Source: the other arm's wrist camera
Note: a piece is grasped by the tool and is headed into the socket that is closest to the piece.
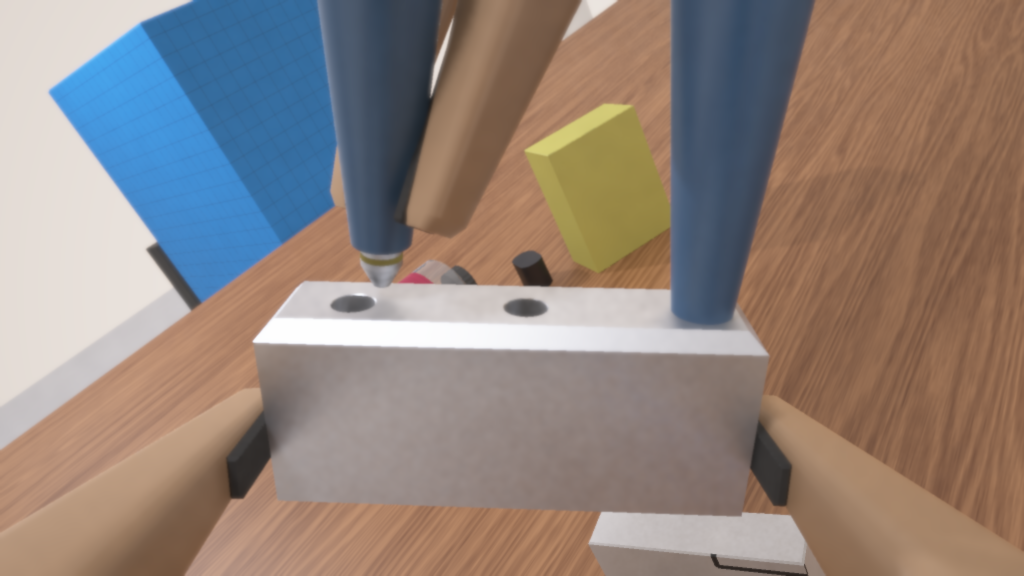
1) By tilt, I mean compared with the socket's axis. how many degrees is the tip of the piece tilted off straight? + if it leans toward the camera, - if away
-7°

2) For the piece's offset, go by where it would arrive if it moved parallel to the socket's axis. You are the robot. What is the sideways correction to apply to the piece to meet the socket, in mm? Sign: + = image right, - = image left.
-4 mm

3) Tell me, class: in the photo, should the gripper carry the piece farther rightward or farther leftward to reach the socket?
It should carry it farther leftward.

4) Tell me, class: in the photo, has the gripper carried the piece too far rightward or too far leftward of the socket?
It has carried it too far rightward.

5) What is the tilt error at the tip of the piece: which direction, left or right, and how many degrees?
Left, 3°

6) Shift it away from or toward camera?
Toward

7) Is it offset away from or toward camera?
Away

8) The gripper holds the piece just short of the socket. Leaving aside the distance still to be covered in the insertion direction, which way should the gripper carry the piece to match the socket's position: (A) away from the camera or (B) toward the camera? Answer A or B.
B
